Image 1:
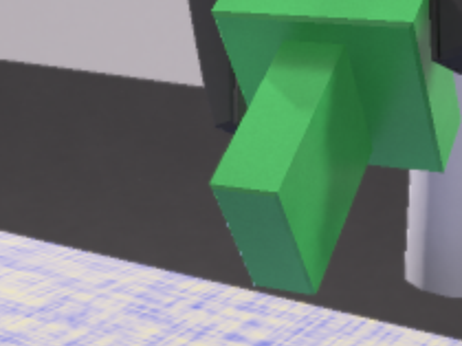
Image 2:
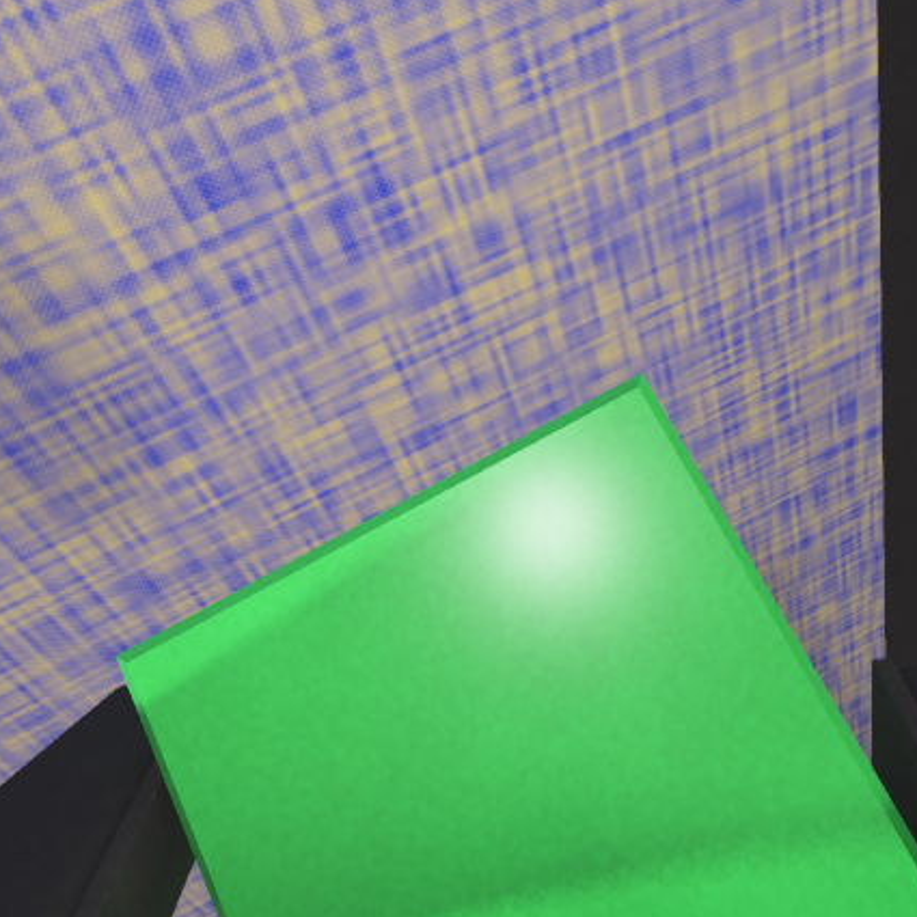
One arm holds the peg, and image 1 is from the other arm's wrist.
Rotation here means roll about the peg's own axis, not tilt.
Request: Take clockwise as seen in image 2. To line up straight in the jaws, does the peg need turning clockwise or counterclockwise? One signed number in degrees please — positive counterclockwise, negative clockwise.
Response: -25.3
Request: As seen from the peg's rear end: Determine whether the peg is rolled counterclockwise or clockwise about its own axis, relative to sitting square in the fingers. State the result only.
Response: Counterclockwise
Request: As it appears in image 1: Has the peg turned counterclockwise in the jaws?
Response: No
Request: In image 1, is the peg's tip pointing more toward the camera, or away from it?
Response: Toward
